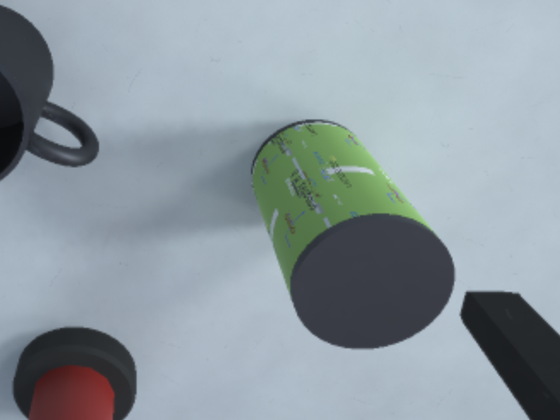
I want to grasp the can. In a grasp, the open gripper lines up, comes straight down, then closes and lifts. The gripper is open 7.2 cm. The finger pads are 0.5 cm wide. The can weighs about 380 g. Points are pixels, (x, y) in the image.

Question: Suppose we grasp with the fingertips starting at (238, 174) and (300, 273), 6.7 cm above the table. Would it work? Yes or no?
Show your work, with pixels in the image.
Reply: Way in: a finger hits the can at (319, 334).
Answer: No
